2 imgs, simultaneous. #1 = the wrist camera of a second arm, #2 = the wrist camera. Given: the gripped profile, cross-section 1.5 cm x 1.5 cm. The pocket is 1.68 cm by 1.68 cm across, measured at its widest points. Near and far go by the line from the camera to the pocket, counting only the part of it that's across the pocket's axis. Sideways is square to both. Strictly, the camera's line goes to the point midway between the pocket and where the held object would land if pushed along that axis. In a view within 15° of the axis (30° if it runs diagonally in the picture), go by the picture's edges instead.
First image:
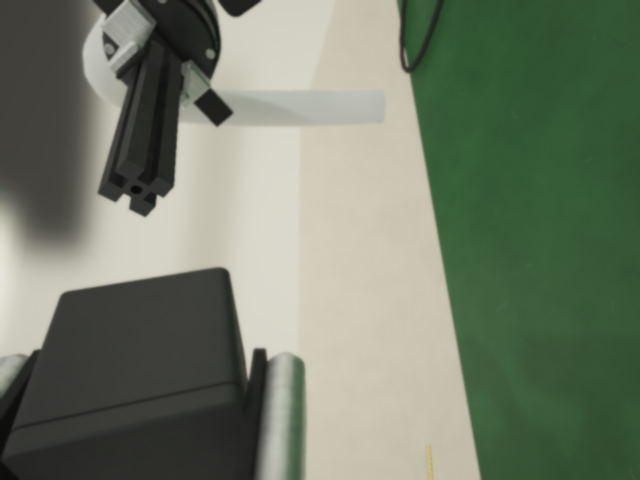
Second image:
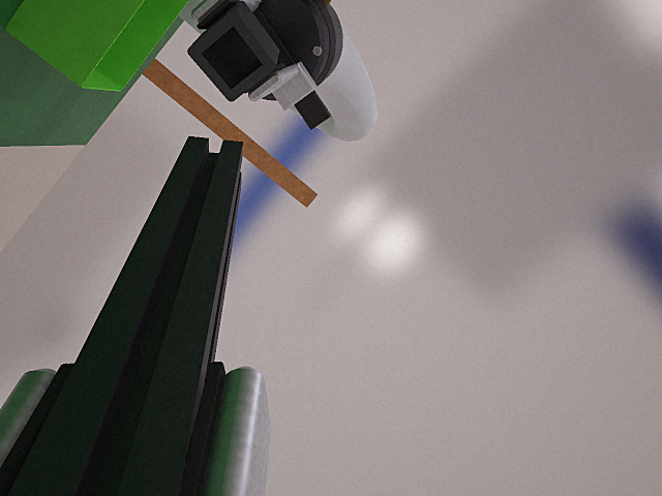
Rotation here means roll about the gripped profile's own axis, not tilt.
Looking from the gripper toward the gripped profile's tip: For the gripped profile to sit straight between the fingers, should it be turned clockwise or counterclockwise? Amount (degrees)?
Counterclockwise, 8.1°

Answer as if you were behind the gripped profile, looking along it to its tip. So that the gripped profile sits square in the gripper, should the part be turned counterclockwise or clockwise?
Counterclockwise

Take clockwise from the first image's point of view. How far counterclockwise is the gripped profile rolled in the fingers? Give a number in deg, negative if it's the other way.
8.1
